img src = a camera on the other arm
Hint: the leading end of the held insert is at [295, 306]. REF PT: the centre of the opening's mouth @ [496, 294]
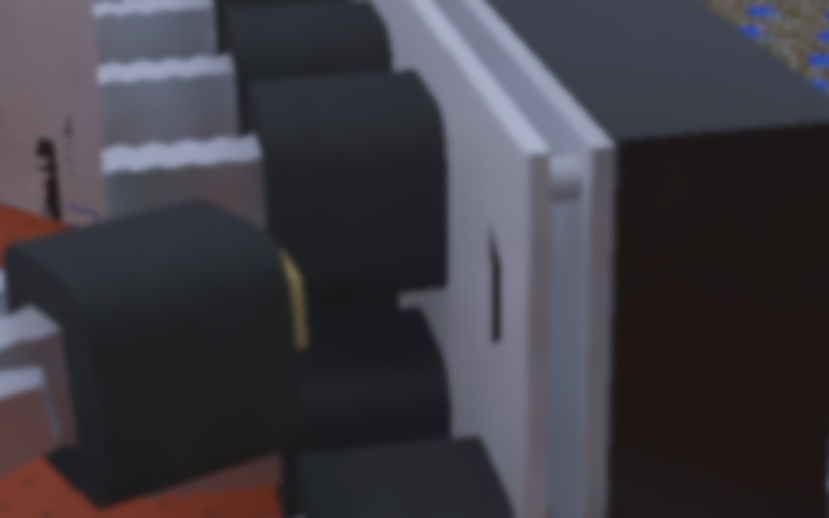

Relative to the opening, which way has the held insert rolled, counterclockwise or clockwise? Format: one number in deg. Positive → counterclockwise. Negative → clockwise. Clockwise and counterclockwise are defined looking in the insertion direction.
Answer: +5
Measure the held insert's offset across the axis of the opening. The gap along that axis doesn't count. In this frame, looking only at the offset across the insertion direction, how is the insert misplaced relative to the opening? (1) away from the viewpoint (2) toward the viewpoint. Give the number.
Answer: 1
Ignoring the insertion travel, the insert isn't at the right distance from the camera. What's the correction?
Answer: Bring it closer to the camera.
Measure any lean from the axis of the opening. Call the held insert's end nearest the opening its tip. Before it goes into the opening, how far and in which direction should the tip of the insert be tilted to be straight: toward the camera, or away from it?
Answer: 20° toward the camera
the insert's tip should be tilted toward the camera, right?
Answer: yes
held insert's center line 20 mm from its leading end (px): [146, 348]
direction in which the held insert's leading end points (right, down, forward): [0.85, -0.22, 0.47]
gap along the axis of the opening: 23.9 mm
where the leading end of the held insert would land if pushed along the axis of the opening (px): [486, 287]
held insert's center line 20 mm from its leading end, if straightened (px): [131, 323]
